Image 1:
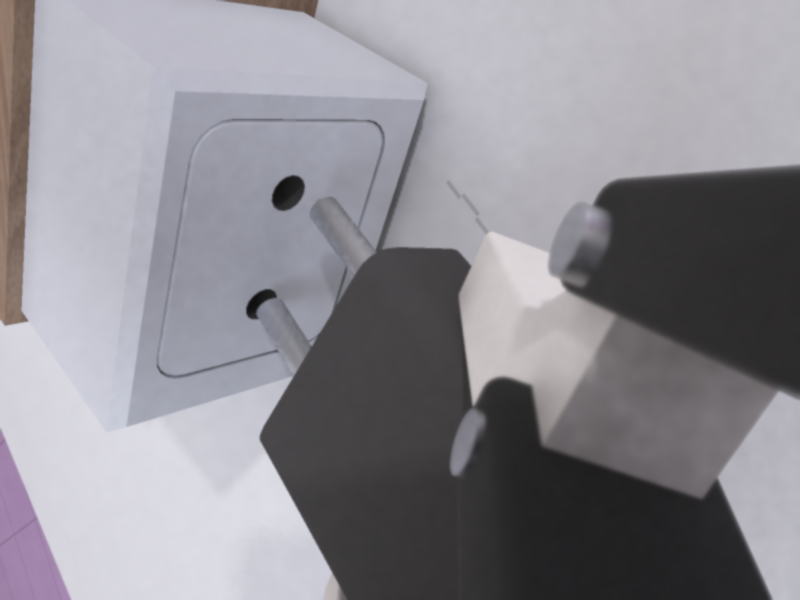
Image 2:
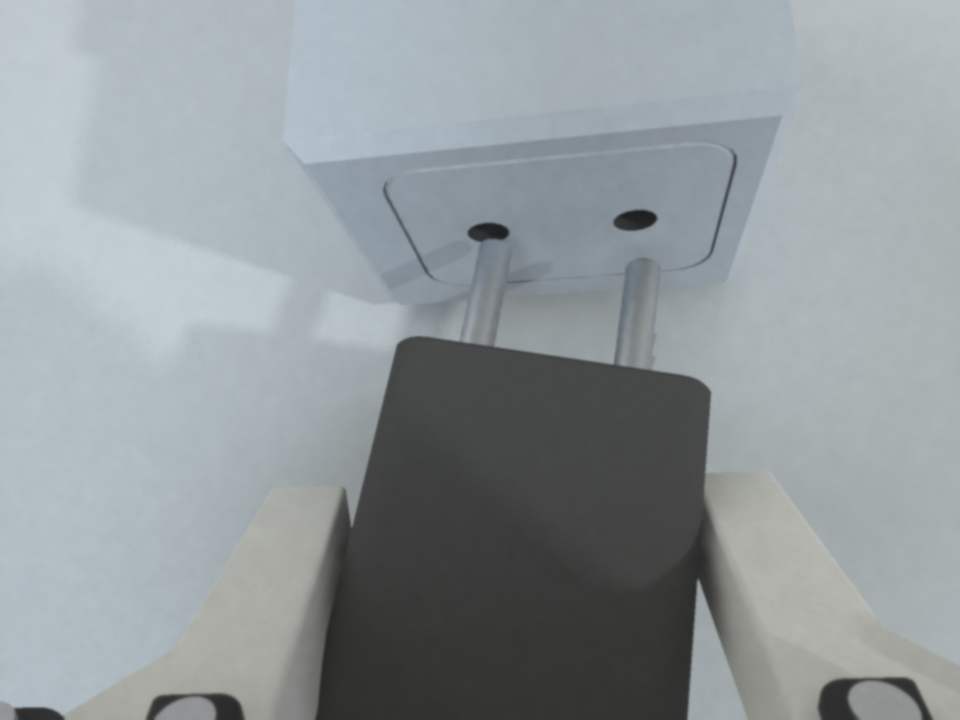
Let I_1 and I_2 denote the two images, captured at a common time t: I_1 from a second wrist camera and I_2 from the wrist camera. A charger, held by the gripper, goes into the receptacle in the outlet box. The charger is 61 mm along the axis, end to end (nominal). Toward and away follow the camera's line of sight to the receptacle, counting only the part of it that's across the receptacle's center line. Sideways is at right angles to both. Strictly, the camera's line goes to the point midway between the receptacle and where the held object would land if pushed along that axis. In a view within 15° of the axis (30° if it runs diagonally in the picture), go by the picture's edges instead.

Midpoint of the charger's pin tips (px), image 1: [294, 259]
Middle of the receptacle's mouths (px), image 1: [274, 251]
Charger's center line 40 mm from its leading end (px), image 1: [450, 488]
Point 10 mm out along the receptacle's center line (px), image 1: [315, 287]
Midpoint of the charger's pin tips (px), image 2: [569, 254]
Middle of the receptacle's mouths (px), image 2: [560, 226]
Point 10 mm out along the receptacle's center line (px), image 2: [564, 297]
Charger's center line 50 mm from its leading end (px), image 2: [504, 665]
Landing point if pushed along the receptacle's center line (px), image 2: [568, 228]
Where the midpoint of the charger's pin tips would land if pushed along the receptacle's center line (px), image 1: [278, 245]

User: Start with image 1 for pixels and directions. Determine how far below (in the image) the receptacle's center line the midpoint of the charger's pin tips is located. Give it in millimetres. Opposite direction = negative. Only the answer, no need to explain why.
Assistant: -1.1

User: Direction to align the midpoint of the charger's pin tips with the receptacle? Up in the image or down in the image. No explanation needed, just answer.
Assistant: Down

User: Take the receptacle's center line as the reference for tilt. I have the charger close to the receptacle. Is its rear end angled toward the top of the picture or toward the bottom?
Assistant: Bottom

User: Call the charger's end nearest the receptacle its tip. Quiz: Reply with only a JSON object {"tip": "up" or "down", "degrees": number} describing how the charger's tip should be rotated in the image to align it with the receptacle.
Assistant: {"tip": "down", "degrees": 11.3}

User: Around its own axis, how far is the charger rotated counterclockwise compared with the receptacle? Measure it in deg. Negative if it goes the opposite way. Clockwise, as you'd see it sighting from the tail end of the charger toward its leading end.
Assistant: -6.3

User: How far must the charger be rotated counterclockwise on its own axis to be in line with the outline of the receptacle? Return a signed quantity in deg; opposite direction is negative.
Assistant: 6.3
